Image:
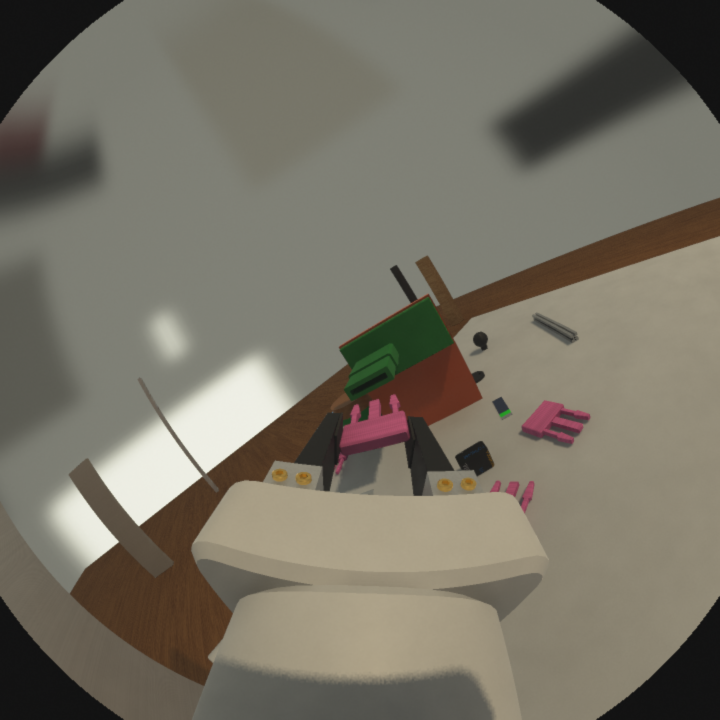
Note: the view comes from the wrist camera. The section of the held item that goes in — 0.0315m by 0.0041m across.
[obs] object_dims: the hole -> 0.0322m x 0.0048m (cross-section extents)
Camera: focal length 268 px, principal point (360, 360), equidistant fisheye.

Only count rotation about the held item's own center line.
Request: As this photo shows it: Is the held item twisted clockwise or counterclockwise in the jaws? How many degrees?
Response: counterclockwise, 20°
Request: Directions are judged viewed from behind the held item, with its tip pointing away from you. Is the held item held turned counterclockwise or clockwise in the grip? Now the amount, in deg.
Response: counterclockwise, 20°
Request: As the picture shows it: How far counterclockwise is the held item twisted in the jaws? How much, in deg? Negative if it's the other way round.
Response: +20
